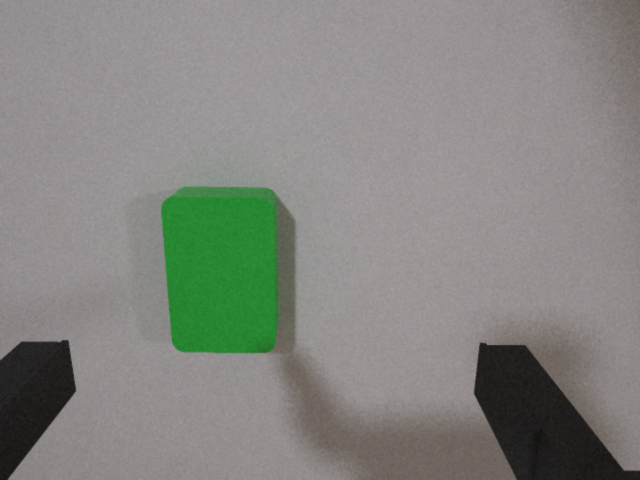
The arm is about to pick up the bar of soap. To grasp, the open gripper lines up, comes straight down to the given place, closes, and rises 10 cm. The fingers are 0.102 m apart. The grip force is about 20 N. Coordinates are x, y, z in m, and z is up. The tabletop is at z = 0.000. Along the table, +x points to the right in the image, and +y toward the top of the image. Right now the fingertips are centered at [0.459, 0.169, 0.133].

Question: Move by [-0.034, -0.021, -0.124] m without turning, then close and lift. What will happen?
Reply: It's held firmly, and lifts cleanly.

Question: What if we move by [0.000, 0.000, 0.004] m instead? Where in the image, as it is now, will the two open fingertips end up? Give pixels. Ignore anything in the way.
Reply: [65, 374] and [481, 377]

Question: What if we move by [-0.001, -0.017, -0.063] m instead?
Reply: [152, 315] and [420, 317]

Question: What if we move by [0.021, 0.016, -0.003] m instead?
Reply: [152, 301] and [561, 304]
